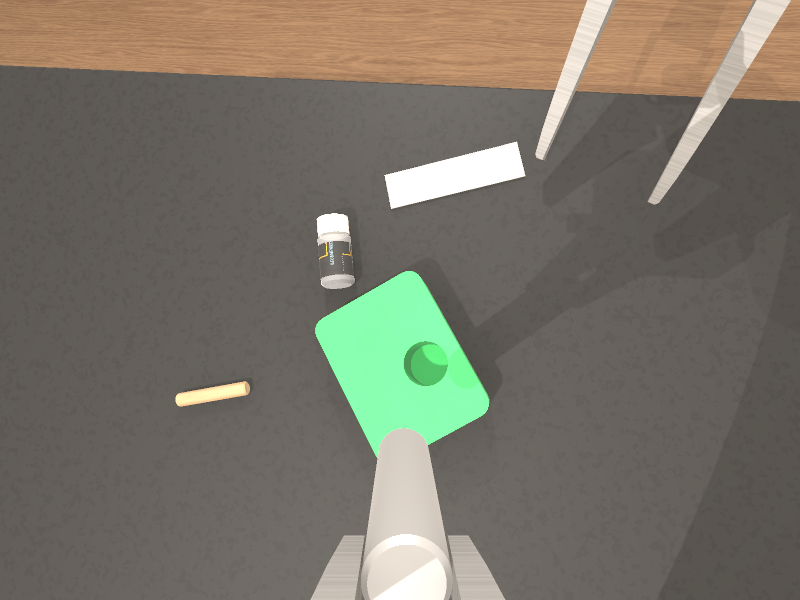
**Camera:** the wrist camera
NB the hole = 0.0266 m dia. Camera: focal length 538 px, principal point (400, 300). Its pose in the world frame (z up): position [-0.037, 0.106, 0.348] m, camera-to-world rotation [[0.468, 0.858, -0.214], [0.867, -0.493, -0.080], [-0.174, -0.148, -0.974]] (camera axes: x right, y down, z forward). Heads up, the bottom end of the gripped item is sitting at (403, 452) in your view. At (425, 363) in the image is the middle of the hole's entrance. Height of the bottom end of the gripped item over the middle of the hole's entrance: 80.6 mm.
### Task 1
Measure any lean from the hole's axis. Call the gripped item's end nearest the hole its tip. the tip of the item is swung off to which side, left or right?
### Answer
left
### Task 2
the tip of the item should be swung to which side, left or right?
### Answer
right
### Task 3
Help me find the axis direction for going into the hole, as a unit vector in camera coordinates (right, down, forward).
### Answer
[0.17, 0.15, 0.97]
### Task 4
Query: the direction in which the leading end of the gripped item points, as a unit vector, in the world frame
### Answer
[-0.21, -0.08, -0.97]
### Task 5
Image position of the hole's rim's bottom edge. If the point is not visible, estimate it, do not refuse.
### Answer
(425, 386)
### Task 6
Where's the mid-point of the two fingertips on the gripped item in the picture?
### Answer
(406, 552)
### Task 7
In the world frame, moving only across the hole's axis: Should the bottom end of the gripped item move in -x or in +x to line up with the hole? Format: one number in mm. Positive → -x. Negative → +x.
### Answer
36.3
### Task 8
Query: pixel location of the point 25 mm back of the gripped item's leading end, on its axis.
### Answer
(404, 470)
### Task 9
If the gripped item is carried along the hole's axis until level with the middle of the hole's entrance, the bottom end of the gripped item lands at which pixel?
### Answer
(426, 434)
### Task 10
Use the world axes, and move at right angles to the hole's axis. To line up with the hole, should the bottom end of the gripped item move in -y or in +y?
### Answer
+y
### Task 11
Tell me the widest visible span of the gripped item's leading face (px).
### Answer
43
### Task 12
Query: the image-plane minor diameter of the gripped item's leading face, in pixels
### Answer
42
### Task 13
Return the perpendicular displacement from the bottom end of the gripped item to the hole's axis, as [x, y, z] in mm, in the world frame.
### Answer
[-36.3, 19.1, 0.0]
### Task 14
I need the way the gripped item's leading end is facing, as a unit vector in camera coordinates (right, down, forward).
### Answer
[0.00, 0.00, 1.00]
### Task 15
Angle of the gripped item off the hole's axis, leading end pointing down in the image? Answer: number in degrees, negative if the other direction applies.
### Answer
-9
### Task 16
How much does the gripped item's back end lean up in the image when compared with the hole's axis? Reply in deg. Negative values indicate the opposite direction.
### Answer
-9
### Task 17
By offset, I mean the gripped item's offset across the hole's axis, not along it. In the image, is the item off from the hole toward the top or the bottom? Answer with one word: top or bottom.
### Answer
bottom
